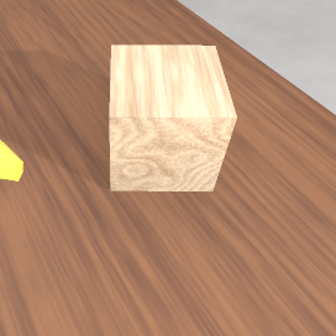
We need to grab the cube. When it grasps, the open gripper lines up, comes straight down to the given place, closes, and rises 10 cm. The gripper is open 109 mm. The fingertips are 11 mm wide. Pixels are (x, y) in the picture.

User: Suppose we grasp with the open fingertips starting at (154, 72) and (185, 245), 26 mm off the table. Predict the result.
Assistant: It's held firmly, and lifts cleanly.
